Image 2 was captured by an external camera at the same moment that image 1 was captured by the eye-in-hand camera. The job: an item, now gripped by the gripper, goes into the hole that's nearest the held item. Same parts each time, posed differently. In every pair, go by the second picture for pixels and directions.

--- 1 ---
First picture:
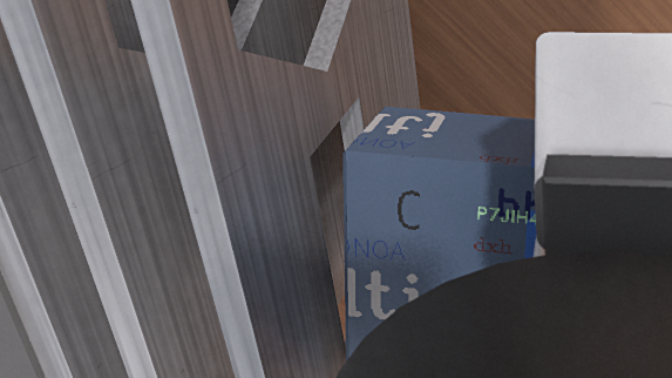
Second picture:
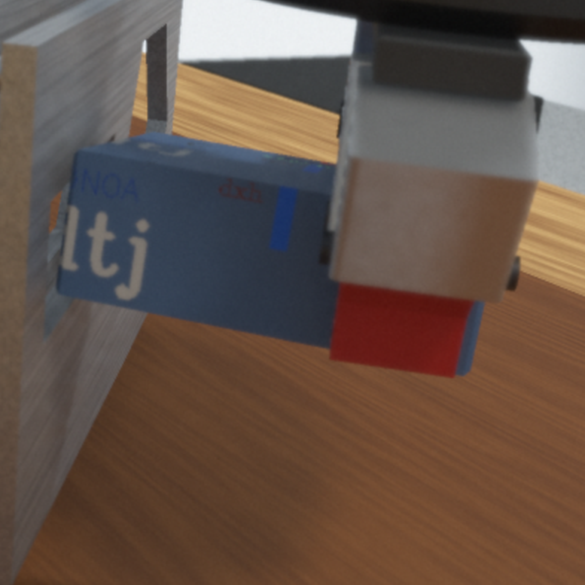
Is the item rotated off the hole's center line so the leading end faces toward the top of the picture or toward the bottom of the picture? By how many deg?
3° up
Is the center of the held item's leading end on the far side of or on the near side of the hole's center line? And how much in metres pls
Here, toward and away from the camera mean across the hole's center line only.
0.000 m
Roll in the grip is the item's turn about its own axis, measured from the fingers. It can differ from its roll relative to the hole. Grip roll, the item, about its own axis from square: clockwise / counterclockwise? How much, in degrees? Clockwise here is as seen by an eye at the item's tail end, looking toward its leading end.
8° clockwise

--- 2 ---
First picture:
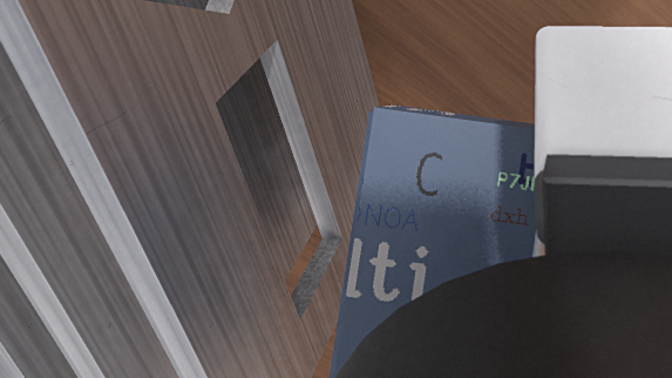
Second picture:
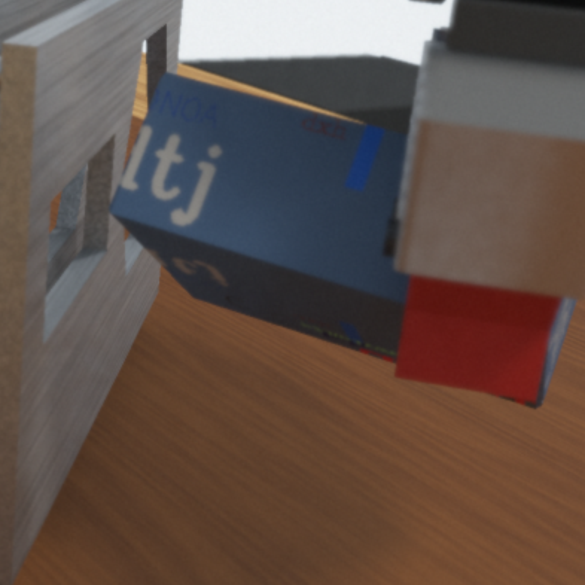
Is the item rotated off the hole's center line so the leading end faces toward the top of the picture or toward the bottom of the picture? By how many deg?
9° up
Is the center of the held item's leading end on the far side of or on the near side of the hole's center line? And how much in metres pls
0.009 m to the near side
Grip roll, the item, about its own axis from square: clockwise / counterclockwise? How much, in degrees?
26° clockwise

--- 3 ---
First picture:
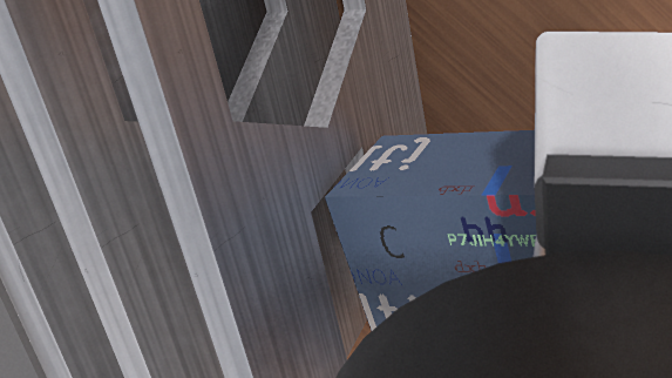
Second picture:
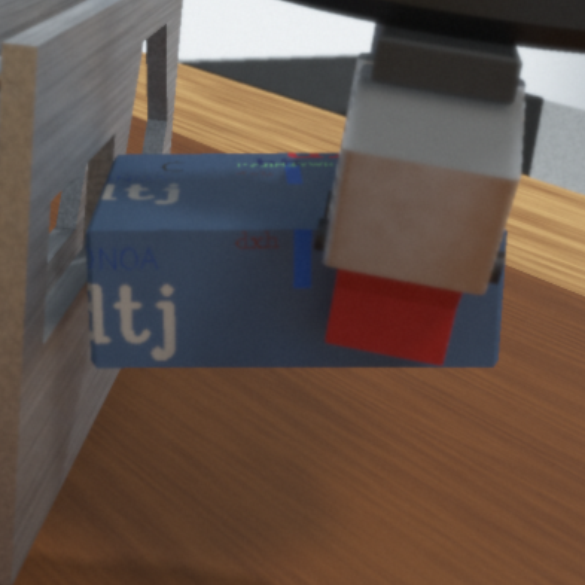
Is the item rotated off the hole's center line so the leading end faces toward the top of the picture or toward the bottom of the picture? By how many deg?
8° down
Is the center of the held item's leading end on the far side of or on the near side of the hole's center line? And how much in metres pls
0.002 m to the far side
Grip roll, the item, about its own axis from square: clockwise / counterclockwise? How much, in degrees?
1° counterclockwise

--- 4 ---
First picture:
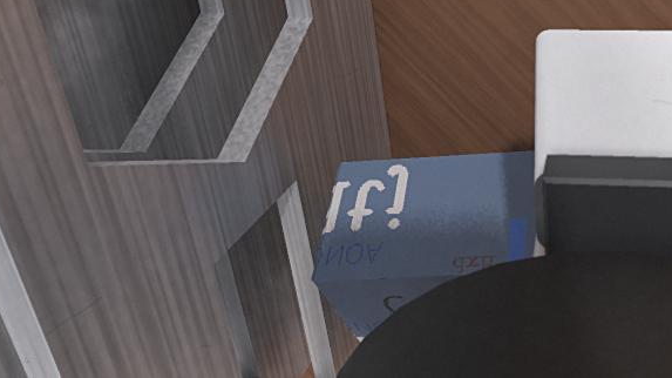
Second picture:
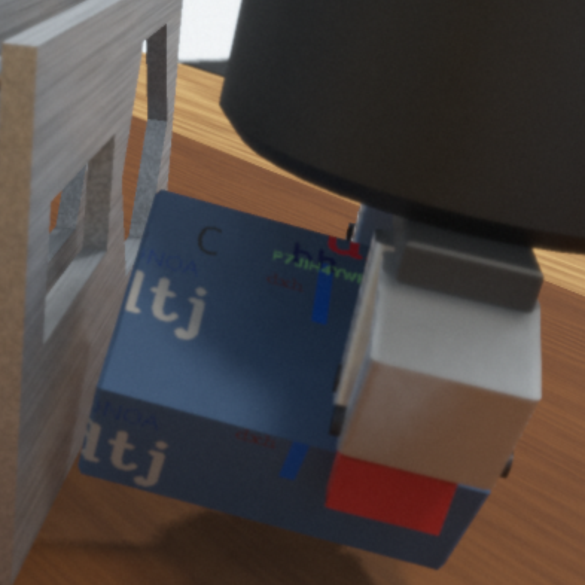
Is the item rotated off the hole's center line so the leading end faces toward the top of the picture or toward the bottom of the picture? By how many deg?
8° up
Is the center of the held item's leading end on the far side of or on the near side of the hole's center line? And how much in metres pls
0.005 m to the far side
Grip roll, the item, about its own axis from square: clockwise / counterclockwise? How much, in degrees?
24° counterclockwise

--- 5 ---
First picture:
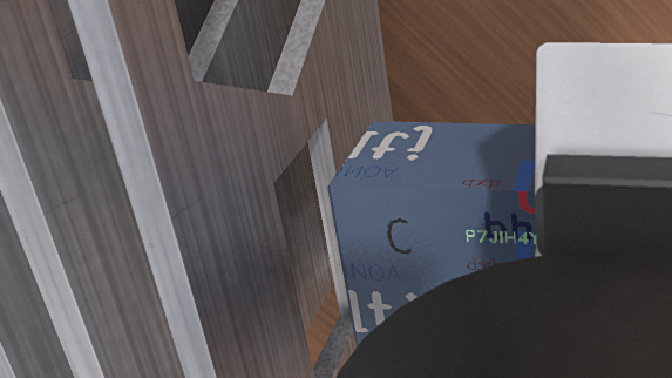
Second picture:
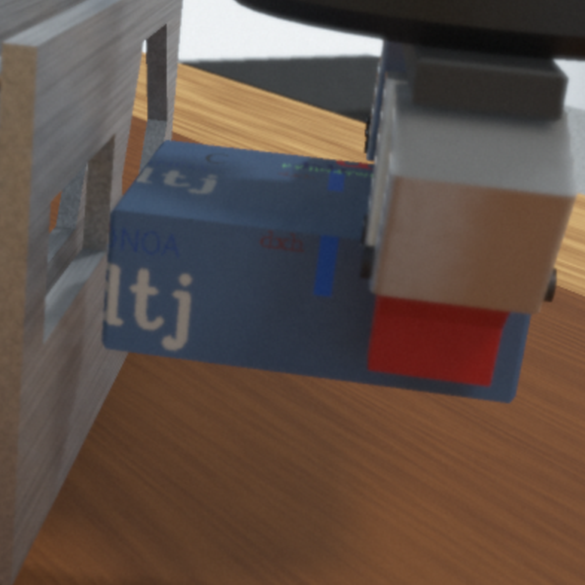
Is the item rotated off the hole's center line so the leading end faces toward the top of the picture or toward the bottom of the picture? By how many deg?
0°
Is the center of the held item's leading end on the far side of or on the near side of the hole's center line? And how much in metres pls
0.000 m
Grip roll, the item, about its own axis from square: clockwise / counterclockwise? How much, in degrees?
0°
